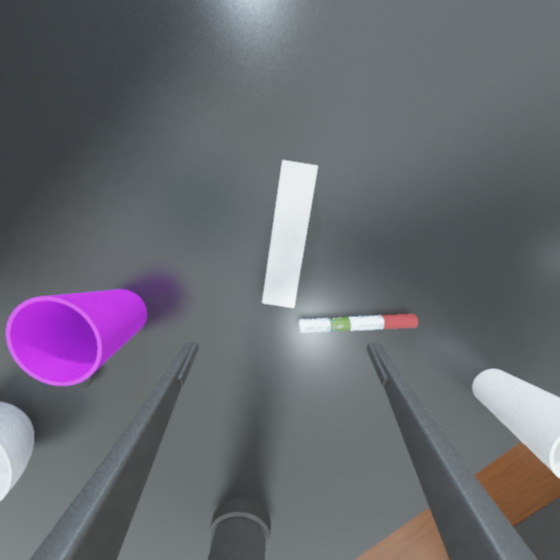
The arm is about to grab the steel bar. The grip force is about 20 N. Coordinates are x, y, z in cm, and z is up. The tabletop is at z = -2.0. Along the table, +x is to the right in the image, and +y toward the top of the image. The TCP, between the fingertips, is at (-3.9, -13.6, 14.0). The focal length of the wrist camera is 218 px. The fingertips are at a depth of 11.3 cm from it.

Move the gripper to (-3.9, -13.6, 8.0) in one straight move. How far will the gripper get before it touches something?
All the way

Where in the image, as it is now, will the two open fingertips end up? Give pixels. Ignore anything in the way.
(227, 309) and (337, 309)

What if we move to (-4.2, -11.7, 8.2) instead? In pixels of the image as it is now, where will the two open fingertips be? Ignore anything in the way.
(222, 286) and (335, 286)

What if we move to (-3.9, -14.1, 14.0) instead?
(198, 353) and (366, 353)

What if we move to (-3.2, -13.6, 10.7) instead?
(227, 322) and (358, 322)

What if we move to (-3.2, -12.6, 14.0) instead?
(212, 327) and (383, 327)
